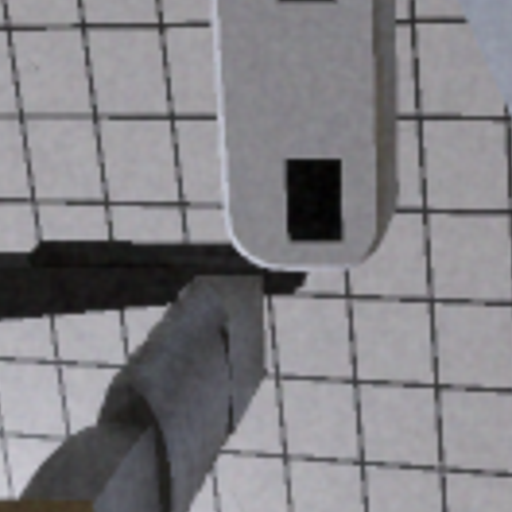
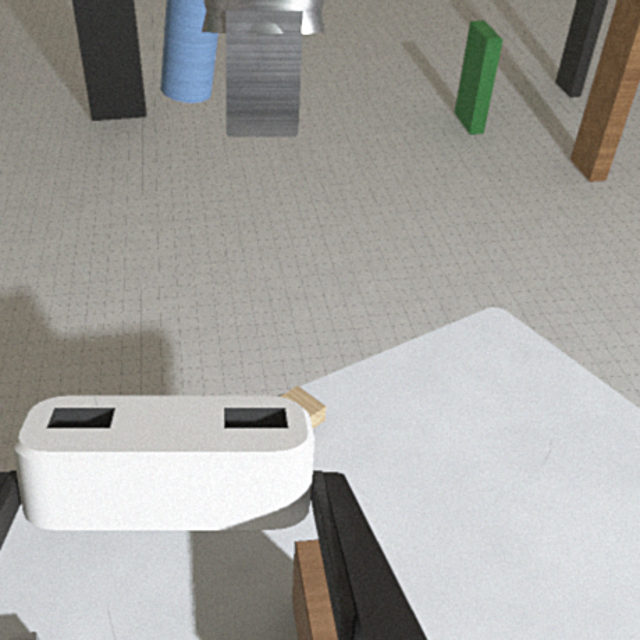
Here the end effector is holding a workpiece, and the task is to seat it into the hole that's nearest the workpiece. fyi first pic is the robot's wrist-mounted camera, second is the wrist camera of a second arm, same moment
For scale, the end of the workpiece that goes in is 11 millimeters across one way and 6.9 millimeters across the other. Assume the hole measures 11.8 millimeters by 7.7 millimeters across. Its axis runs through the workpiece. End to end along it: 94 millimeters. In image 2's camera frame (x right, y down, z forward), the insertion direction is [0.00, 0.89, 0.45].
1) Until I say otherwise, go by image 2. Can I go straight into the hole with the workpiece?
Yes. It's lined up and straight, so push it straight in.
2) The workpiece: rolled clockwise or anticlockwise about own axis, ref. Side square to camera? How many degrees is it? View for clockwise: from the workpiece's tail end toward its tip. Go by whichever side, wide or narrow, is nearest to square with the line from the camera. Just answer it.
Anticlockwise, 3°
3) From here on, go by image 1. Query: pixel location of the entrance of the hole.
x=314, y=201
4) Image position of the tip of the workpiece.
x=233, y=322
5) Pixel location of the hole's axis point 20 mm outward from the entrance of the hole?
x=287, y=242
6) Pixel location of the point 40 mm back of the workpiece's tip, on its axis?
x=133, y=477
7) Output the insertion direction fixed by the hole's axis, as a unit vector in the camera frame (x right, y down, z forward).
[0.05, -0.39, 0.92]
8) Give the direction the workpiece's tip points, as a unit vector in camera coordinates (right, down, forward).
[0.05, -0.39, 0.92]
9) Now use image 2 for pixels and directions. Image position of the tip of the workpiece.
x=261, y=133
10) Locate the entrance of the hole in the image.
x=255, y=417
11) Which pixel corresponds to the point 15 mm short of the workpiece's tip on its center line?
x=263, y=27
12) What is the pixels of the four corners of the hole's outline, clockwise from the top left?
x=224, y=407, x=285, y=407, x=288, y=428, x=224, y=428
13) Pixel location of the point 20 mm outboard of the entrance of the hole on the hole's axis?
x=257, y=318
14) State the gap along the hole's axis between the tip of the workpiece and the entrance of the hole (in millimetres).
51.4 mm
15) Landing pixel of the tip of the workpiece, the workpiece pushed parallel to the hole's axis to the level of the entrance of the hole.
x=254, y=417
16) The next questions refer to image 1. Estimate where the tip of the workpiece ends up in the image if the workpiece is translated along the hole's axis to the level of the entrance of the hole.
x=313, y=200
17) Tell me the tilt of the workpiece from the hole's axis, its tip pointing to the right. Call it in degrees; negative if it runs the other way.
0
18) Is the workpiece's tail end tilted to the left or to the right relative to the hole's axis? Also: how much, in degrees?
0°
